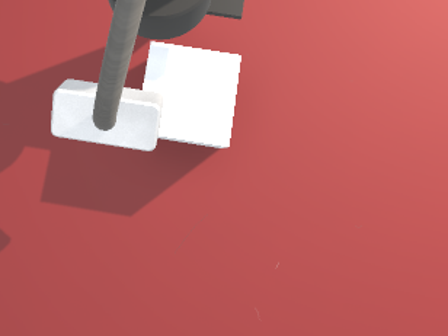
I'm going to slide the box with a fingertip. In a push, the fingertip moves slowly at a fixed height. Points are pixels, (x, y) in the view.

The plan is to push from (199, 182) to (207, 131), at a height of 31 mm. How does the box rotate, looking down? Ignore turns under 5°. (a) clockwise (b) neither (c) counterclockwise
c
